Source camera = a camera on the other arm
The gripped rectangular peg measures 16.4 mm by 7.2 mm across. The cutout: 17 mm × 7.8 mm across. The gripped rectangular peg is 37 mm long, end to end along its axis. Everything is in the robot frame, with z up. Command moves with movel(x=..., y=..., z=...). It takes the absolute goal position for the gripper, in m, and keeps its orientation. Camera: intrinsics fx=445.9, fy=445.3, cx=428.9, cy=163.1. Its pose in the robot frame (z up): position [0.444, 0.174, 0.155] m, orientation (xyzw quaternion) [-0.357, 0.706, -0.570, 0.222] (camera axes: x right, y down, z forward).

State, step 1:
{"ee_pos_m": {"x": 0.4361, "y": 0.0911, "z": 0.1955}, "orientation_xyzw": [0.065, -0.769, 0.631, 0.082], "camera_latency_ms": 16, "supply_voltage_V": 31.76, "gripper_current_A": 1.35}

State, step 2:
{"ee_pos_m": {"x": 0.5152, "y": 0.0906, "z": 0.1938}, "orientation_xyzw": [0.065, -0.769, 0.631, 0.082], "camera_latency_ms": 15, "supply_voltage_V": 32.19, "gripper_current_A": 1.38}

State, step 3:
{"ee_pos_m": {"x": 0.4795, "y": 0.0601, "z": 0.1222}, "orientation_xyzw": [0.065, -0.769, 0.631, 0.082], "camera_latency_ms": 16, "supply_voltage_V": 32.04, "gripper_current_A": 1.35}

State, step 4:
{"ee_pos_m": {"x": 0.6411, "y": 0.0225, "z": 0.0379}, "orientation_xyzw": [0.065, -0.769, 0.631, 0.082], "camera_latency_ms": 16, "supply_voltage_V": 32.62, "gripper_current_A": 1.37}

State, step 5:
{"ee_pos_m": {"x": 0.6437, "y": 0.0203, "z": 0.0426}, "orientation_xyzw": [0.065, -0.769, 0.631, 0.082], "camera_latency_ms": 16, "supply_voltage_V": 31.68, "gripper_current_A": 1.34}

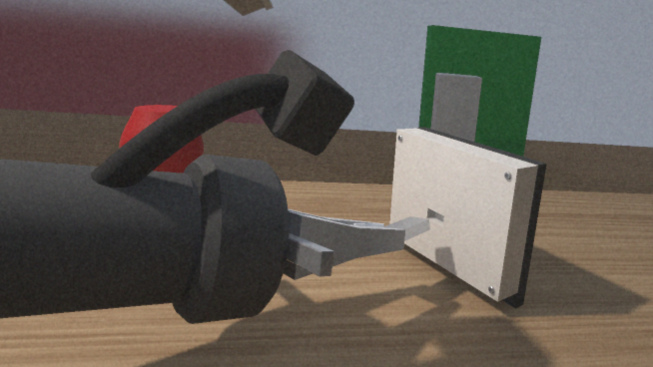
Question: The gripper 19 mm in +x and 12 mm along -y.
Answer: movel(x=0.6627, y=0.0083, z=0.0426)
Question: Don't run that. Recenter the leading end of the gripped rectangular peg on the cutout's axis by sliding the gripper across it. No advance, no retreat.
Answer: movel(x=0.6471, y=0.0203, z=0.0422)
